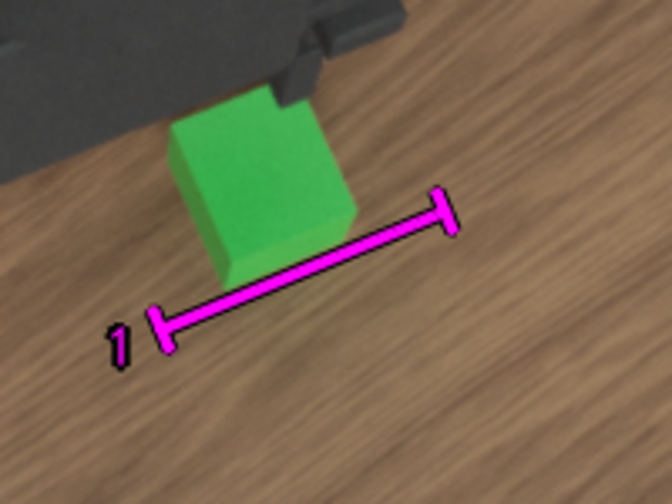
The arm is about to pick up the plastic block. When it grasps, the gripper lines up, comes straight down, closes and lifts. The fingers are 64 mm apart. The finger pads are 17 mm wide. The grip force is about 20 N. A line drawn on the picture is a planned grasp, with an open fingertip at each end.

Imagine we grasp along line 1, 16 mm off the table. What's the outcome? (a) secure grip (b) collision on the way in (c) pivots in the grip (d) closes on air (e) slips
a
